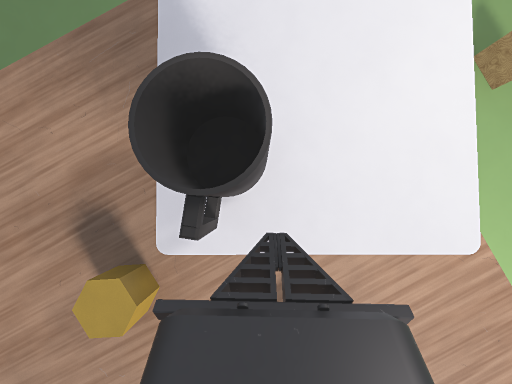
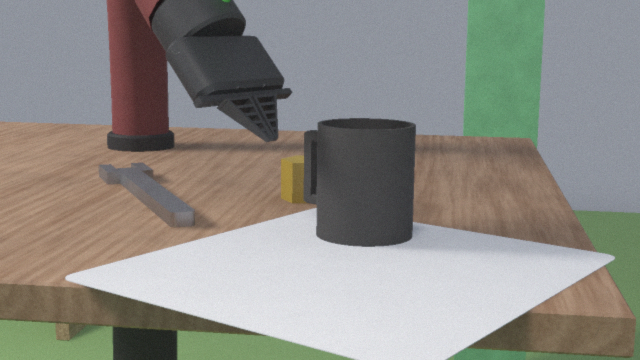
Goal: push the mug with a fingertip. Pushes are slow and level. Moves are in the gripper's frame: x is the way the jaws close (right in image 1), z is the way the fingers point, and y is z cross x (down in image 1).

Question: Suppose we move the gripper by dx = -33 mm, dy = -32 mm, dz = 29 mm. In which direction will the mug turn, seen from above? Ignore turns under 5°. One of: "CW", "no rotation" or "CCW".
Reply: no rotation

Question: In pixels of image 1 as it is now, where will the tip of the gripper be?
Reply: [223, 164]

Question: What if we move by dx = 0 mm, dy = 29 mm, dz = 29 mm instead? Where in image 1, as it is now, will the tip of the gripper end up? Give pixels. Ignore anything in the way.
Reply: [272, 229]

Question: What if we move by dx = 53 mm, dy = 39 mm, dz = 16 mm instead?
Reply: [340, 252]
